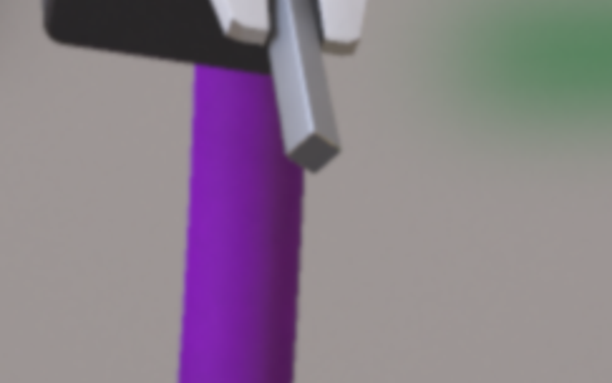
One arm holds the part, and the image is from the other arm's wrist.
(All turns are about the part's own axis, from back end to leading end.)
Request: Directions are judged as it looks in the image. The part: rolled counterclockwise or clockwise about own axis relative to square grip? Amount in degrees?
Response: clockwise, 29°
